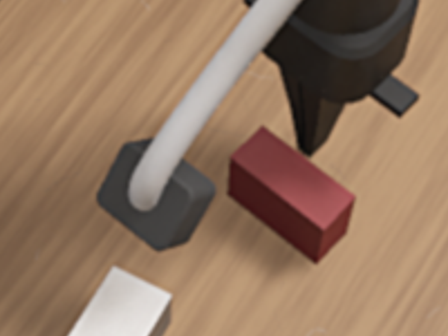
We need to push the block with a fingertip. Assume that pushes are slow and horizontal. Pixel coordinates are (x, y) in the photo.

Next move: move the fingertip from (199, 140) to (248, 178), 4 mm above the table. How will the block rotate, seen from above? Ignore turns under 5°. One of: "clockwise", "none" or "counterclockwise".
none
